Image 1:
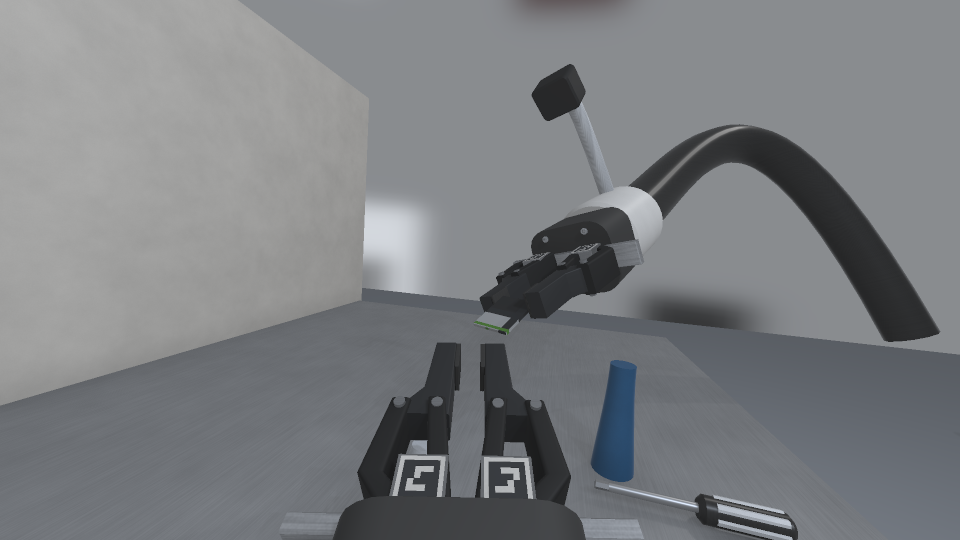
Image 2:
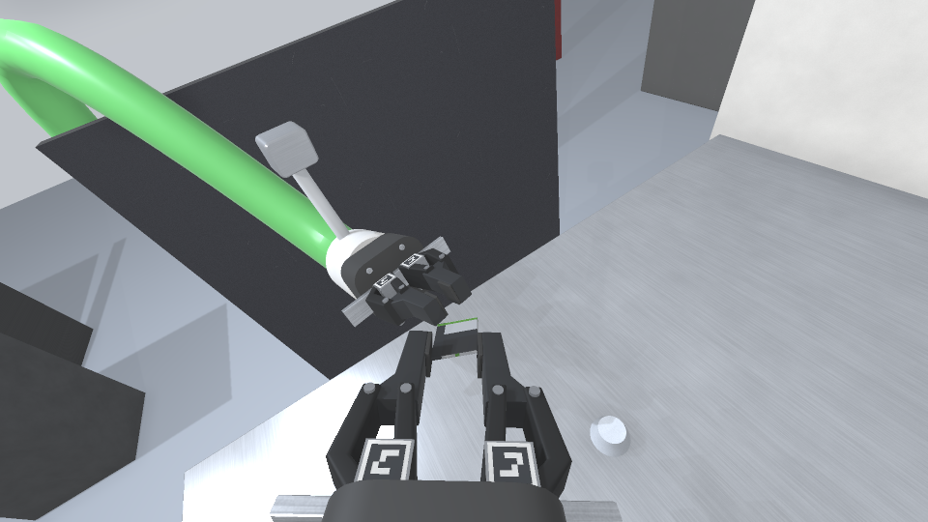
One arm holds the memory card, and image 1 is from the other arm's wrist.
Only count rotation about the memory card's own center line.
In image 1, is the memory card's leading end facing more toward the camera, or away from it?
Toward
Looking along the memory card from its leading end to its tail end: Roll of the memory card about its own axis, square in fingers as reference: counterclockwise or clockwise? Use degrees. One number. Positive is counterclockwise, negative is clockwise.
-14
